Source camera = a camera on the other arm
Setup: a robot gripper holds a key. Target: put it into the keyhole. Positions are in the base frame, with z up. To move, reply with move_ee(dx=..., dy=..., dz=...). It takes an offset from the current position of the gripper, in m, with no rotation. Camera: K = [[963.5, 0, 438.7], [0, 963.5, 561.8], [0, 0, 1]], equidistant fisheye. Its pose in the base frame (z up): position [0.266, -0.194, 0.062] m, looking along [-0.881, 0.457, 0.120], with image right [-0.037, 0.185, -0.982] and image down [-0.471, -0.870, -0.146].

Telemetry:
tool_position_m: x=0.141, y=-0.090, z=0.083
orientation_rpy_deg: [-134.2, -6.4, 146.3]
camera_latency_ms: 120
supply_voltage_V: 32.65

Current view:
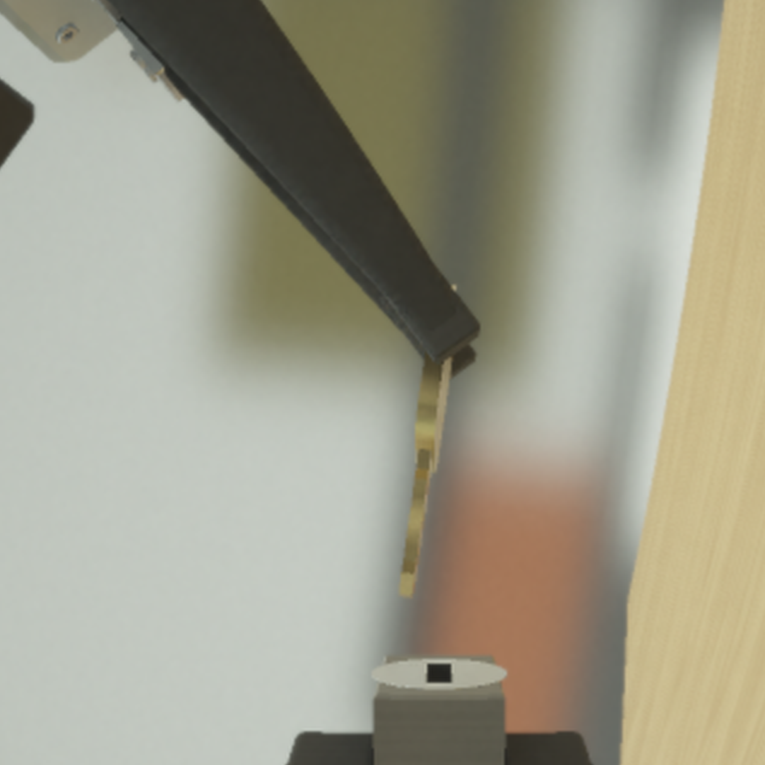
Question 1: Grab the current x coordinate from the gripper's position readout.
0.141 m

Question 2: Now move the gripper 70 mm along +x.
move_ee(dx=0.070, dy=0.000, dz=0.000)

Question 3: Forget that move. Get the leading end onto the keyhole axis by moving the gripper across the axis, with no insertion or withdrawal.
move_ee(dx=0.038, dy=-0.025, dz=-0.011)
